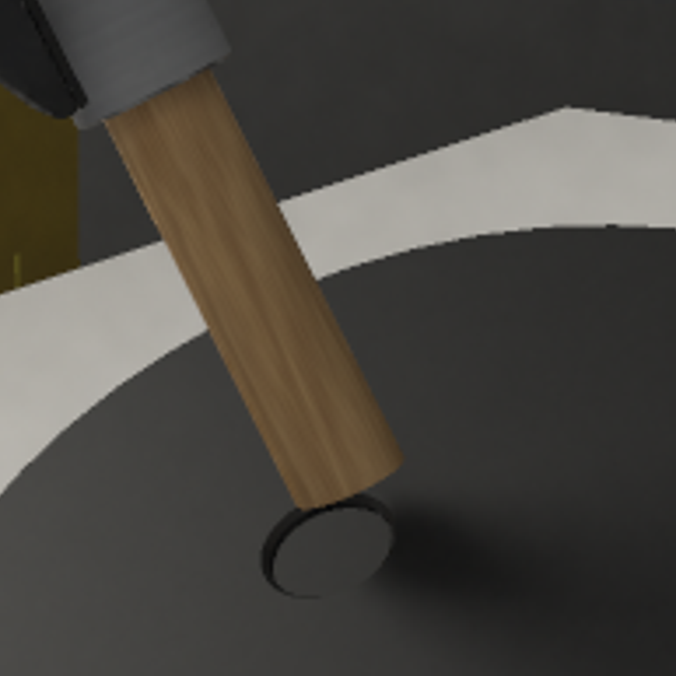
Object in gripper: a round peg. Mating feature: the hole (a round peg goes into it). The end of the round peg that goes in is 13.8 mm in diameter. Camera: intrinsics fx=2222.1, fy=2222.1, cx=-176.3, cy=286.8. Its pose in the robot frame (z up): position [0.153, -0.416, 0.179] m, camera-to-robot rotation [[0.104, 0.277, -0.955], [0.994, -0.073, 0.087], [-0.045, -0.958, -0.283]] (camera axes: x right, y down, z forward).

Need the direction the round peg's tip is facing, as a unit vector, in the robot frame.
[0.26, 0.39, -0.88]
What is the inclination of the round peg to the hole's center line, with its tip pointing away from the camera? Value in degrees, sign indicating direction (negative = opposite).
-29
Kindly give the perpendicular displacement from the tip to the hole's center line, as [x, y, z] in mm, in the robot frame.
[-0.1, -5.2, -2.7]
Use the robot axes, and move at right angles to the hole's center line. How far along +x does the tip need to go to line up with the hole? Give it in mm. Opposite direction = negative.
-0.1
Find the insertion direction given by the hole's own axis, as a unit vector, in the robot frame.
[-0.24, 0.46, -0.86]
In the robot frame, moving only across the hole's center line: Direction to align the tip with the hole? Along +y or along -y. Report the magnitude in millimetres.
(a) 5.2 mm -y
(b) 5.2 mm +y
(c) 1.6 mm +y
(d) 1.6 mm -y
a
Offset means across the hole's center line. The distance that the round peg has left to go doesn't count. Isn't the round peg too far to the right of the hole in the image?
Yes
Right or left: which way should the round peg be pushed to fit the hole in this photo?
It should be pushed to the left.
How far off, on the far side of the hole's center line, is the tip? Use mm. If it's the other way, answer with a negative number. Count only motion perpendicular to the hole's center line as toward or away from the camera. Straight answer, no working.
0.5
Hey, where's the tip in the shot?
(350, 481)
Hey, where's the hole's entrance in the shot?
(327, 544)
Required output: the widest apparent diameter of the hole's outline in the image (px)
127 px
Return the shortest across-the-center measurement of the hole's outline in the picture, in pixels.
87 px
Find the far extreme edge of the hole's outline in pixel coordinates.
(308, 506)
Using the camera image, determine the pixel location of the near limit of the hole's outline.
(347, 584)
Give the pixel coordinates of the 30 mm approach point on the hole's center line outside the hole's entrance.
(234, 369)
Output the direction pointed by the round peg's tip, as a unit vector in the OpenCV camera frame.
[0.45, 0.89, 0.04]
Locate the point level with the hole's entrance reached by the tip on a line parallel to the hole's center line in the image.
(370, 520)
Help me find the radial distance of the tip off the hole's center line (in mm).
5.8 mm
